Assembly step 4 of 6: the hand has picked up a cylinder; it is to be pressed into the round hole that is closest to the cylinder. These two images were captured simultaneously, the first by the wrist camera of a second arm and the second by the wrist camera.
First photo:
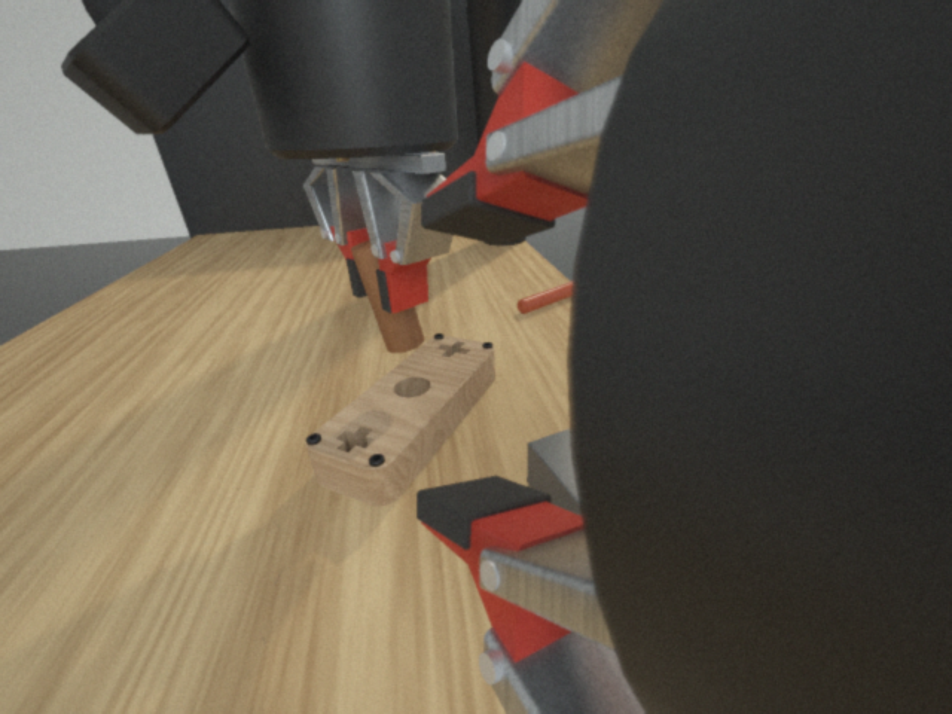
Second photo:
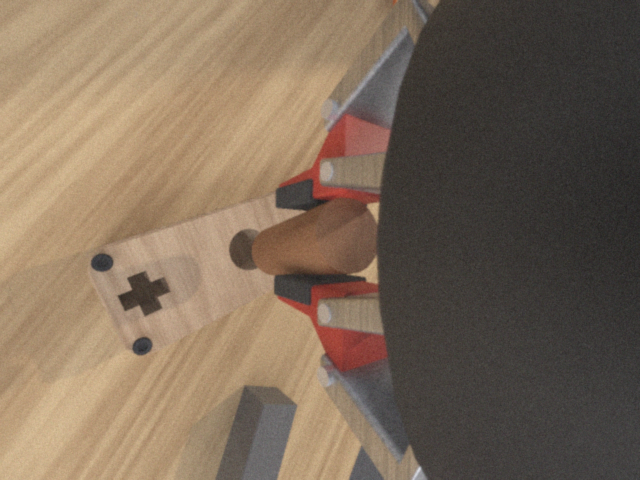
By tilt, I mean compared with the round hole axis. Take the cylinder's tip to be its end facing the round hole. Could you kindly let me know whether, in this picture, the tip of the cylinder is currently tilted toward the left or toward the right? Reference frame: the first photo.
The tip is tilted toward the right.

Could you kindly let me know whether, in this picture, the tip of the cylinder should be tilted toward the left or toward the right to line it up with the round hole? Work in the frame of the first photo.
The tip should be tilted toward the left.
